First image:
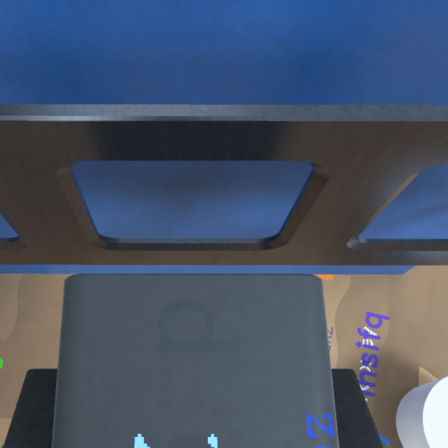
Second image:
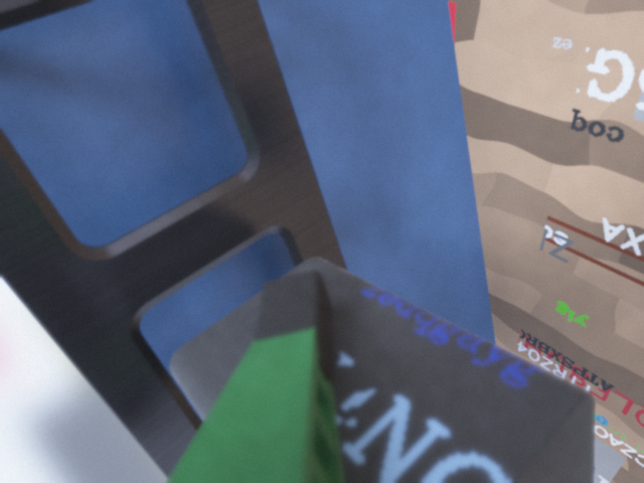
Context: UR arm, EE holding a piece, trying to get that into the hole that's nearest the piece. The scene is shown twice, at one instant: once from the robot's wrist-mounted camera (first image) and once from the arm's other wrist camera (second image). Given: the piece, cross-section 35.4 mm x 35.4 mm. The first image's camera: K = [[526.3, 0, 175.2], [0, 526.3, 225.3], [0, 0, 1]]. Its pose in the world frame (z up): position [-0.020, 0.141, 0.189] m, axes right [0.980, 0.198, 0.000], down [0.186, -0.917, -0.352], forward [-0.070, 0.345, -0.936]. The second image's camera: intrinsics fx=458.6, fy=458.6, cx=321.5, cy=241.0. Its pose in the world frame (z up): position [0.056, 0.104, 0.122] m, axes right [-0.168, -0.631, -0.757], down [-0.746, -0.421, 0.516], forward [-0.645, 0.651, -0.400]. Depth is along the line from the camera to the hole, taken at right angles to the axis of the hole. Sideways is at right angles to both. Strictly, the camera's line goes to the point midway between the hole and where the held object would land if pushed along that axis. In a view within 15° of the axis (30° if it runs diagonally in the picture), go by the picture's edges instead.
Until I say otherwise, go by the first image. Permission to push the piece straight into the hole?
Yes. It's lined up and straight, so push it straight in.
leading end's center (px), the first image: x=190, y=301
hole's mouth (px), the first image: x=190, y=214
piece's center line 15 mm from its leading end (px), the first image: x=191, y=398
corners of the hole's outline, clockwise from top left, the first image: x=65, y=167, x=321, y=167, x=275, y=247, x=99, y=247
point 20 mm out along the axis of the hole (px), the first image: x=191, y=331
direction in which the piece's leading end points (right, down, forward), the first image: [0.00, -0.94, 0.35]
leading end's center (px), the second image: x=279, y=364
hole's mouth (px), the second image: x=245, y=332
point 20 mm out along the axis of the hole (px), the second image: x=291, y=375
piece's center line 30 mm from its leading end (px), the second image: x=379, y=456
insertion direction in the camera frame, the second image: [-0.59, -0.27, 0.77]
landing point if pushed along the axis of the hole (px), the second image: x=245, y=333
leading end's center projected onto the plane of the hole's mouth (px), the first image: x=189, y=214
